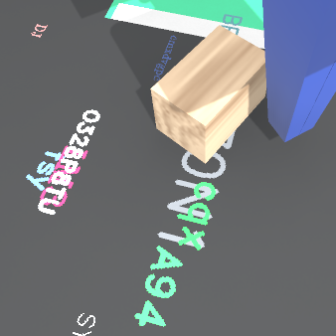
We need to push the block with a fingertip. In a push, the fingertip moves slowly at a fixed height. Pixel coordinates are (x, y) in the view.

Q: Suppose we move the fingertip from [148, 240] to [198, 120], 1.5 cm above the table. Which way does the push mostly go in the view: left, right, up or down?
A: up

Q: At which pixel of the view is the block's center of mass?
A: [212, 92]

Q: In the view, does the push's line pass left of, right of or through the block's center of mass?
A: Through it

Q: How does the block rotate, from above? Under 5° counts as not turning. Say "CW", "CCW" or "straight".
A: straight
